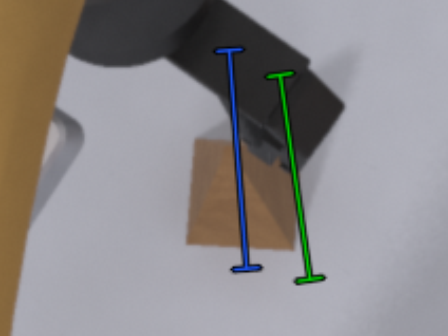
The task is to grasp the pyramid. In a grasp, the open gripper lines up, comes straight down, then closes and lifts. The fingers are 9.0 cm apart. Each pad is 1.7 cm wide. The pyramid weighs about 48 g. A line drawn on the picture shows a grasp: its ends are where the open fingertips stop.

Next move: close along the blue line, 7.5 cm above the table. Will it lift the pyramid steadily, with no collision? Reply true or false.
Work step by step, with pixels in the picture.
Open fingertips: (229, 50) and (246, 268)
Way in: clear.
The fingers overlap it by 2.2 cm from their tips.
Width at the pads: 1.5 cm
Once gripped, the pads press on it about 15° from head-on.
Weight: about 48 g
Center of mass: (240, 183), 0.0 cm horizontally from the middle of where it's gripped
The pads can hold that.
Answer: true
